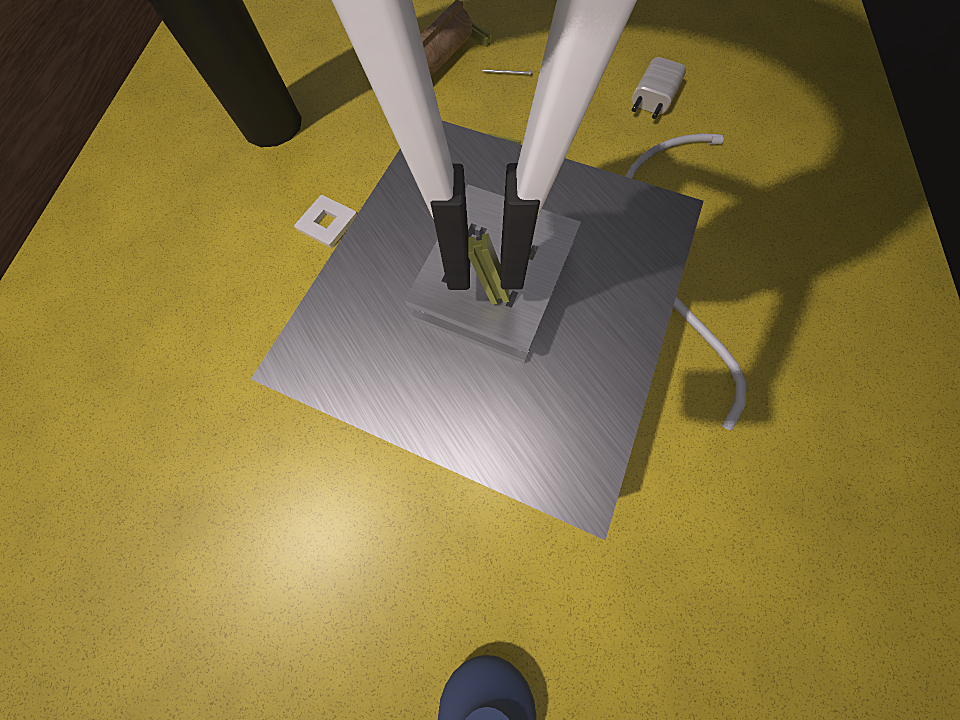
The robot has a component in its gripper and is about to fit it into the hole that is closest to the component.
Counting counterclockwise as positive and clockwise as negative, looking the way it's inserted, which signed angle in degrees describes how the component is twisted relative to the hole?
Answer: 23°

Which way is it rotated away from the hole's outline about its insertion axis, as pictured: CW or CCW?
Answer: CCW

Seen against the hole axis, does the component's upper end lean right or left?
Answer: left

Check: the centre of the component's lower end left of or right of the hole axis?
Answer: left

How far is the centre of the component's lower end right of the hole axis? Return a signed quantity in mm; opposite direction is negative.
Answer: -2.5

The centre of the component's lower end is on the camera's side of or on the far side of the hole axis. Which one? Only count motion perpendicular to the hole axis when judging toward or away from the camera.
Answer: camera's side

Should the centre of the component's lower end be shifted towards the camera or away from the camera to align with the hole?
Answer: away

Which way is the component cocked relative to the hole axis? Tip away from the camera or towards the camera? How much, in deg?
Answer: 5 degrees towards

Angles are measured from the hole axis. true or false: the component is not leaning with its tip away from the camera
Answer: true
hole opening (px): (506, 296)
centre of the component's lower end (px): (500, 296)
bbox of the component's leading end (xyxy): [491, 287, 509, 304]
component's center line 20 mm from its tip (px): (487, 265)
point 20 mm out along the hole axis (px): (509, 270)
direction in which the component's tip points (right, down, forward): [0.30, 0.41, 0.86]
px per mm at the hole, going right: 2.4
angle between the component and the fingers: 18 degrees
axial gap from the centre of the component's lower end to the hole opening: 2.5 mm
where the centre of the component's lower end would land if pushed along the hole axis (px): (500, 299)
